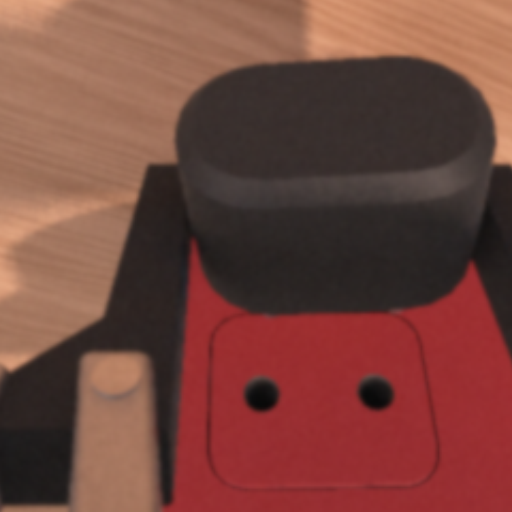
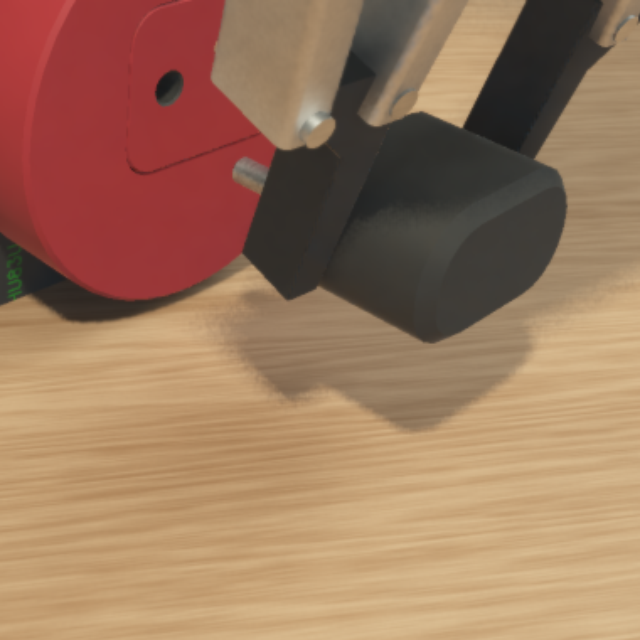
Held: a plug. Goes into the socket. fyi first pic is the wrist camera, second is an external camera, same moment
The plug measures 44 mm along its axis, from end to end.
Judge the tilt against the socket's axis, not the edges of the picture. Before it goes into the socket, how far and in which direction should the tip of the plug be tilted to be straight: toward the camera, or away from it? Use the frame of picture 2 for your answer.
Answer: 2° away from the camera

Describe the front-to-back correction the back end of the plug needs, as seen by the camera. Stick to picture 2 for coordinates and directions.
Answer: Leaning toward the camera

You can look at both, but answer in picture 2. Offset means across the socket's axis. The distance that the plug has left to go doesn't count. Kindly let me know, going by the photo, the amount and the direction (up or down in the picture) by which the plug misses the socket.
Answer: Down, 6.0 mm

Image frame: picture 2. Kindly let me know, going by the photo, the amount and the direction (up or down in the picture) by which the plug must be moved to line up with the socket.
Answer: Up, 6.0 mm

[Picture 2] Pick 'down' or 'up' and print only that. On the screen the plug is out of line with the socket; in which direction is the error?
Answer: down

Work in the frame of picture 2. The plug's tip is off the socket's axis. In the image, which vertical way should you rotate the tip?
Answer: Up

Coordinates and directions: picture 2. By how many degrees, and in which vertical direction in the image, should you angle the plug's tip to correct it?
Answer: 2° up

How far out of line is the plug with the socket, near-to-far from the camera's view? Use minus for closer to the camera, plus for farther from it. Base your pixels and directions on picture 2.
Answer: +1.5 mm
